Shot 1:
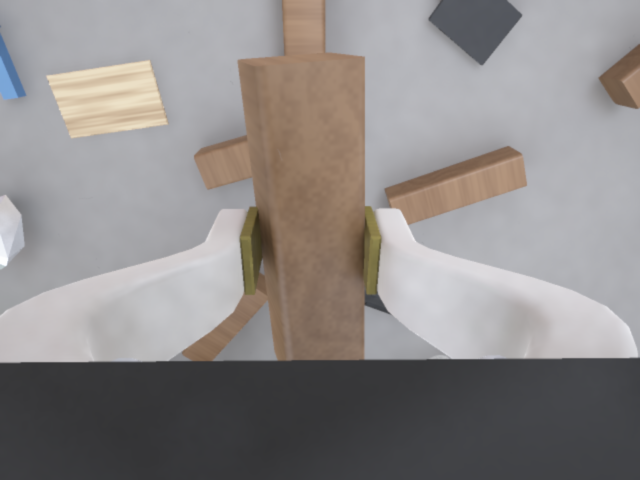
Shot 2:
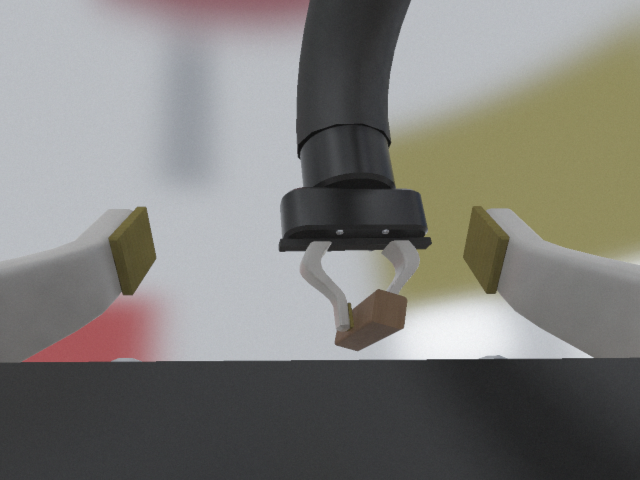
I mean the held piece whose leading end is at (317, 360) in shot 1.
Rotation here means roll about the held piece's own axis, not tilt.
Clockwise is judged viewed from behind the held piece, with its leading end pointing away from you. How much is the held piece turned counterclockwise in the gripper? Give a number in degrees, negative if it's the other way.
18
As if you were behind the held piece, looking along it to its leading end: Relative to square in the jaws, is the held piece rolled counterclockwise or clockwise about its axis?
Counterclockwise
